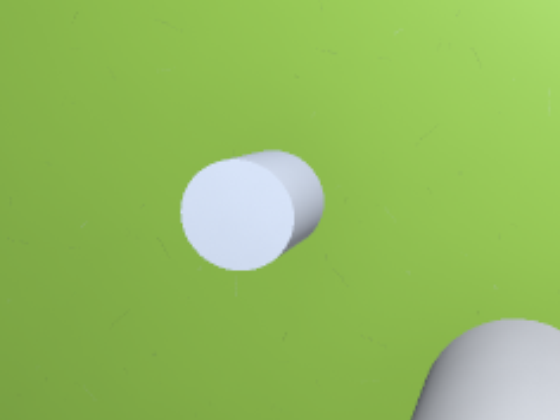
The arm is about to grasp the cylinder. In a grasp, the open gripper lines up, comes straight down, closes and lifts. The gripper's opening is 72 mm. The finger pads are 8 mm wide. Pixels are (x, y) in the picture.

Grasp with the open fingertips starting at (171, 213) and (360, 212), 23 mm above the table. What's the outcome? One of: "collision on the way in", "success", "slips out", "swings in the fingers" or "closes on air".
success
